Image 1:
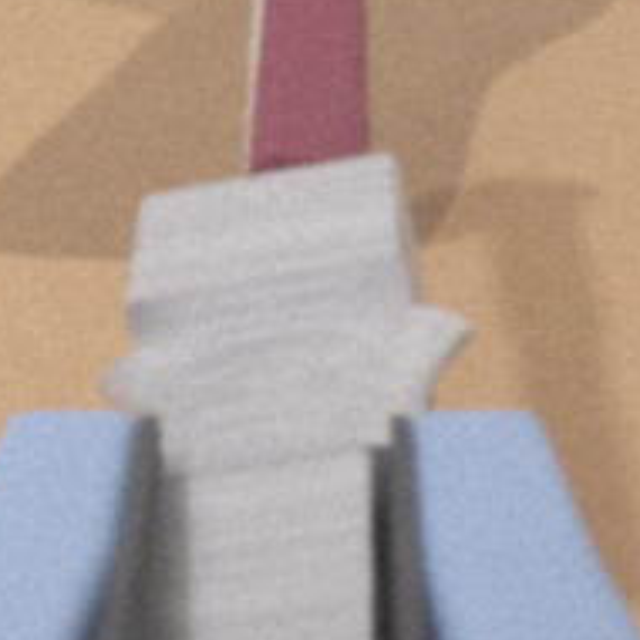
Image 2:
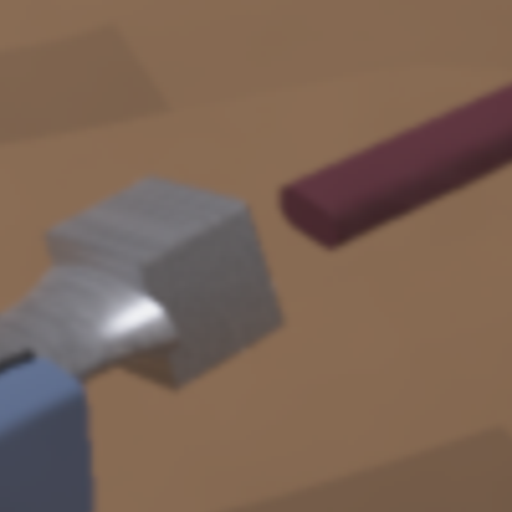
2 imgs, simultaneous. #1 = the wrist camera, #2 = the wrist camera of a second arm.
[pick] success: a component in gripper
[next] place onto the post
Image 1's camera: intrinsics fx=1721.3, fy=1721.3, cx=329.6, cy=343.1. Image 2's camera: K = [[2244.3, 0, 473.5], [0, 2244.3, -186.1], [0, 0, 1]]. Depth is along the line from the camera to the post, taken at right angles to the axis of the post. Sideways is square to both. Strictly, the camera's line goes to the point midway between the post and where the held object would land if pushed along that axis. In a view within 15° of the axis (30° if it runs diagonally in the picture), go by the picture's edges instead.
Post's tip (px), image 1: [308, 185]

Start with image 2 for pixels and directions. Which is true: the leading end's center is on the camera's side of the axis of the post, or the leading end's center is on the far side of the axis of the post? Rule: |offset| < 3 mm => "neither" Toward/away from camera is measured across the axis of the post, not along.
neither

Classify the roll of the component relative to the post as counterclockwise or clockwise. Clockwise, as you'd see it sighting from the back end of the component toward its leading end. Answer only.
Counterclockwise

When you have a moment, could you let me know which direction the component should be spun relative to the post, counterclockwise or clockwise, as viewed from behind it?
Clockwise

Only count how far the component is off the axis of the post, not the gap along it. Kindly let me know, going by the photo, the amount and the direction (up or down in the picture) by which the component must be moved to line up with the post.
Down, 1.2 mm

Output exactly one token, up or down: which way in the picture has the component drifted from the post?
up
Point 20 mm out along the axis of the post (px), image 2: [171, 280]

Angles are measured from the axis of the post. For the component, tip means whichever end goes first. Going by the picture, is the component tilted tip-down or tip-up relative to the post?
tip-up

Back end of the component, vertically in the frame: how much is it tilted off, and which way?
4°, down
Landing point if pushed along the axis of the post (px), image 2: [298, 211]
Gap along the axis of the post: 12.3 mm
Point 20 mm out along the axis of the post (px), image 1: [305, 298]
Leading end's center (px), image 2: [216, 248]

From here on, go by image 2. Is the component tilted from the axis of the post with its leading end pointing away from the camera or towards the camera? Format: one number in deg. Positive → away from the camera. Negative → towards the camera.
-3
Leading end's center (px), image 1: [287, 249]

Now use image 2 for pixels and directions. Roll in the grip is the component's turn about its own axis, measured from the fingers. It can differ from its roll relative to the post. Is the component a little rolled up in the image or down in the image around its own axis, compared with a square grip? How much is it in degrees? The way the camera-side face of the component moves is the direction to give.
12° up
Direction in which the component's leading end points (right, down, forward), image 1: [0.01, -0.63, 0.78]
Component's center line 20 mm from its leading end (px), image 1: [281, 397]
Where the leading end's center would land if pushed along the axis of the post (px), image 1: [290, 183]
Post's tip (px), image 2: [307, 217]
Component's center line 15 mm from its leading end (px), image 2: [111, 308]

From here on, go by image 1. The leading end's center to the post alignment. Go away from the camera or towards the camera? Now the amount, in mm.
0.2 mm away
